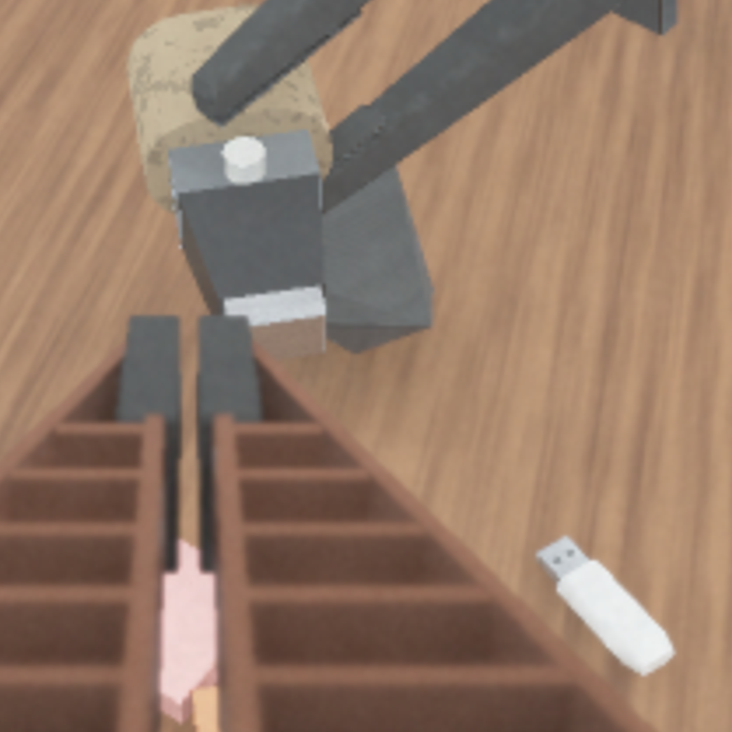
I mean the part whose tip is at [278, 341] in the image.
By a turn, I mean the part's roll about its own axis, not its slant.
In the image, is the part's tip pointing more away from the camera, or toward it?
toward
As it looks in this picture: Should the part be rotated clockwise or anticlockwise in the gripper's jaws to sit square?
anticlockwise
